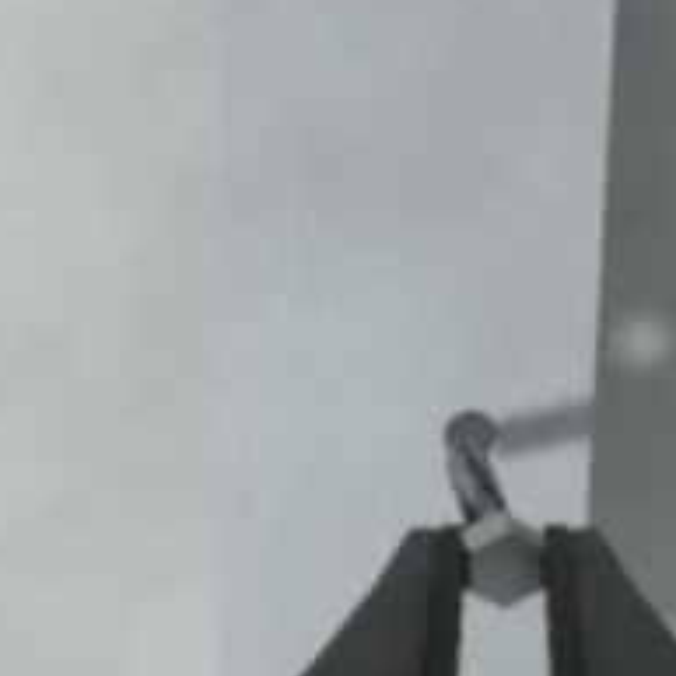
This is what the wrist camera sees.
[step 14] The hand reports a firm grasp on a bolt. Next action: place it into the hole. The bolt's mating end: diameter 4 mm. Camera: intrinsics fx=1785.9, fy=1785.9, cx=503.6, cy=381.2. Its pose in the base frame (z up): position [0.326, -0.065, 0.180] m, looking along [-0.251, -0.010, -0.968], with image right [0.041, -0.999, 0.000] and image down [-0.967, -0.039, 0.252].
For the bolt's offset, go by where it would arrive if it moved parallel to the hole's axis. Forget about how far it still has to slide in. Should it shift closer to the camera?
Yes

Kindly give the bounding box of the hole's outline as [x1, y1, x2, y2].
[443, 410, 499, 463]

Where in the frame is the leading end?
(465, 458)

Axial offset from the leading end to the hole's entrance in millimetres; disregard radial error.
3.2 mm

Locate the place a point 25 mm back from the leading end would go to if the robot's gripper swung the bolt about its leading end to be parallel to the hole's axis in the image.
(458, 551)

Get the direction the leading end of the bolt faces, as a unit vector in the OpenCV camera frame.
[-0.13, -0.24, 0.96]

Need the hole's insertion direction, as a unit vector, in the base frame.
[0.00, 0.00, -1.00]

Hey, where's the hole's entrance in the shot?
(471, 437)

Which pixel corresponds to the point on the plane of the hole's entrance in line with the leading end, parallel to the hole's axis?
(466, 448)

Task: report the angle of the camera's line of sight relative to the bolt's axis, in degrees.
17.7 degrees

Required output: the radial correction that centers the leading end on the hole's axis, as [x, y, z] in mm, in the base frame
[1.1, -0.4, 0.0]

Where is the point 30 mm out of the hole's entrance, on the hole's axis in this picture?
(464, 545)

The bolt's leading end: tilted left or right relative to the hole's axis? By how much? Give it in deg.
left, 7.2 degrees
